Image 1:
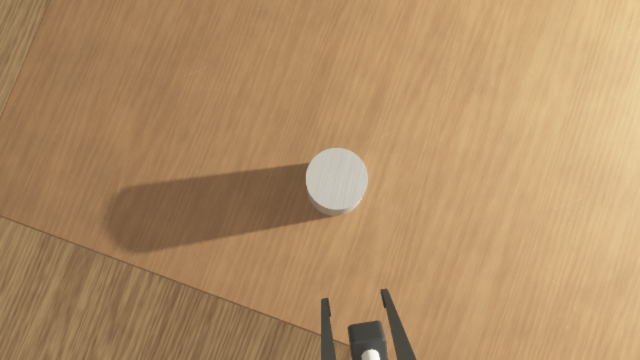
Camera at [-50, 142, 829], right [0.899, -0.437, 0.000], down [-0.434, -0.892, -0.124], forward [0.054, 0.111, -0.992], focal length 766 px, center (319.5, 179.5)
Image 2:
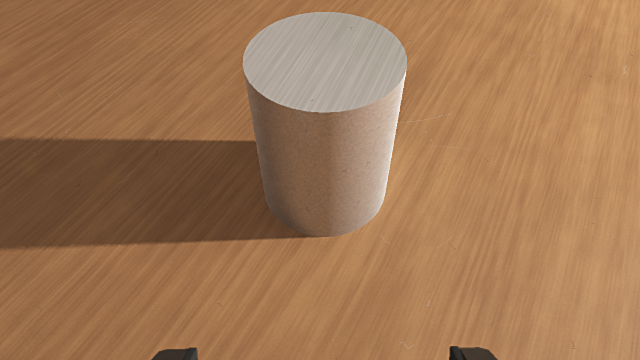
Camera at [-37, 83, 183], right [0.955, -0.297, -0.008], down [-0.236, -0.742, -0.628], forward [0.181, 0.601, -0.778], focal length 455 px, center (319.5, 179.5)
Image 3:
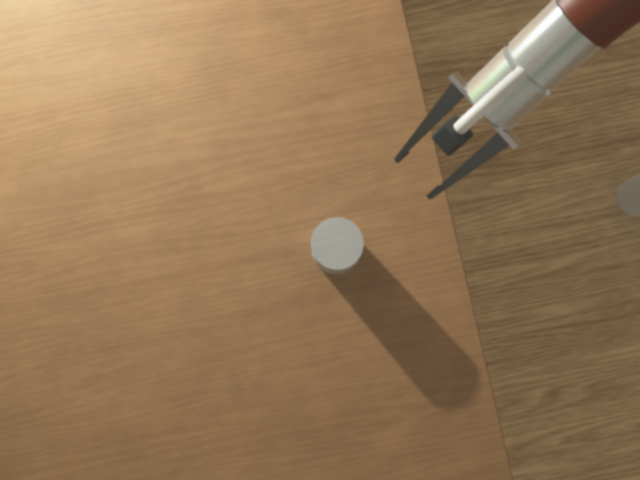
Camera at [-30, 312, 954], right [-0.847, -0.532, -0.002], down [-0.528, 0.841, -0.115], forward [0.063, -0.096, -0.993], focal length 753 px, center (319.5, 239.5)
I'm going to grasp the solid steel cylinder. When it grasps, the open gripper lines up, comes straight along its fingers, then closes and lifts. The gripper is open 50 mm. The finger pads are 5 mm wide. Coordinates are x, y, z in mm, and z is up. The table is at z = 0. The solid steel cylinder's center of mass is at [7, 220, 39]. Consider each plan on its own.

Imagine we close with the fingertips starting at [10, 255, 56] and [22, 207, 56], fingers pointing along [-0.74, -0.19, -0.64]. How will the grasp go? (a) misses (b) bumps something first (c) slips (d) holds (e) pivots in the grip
b

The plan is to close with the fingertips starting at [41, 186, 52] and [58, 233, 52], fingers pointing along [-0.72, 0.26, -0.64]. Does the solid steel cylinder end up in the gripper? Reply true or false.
false
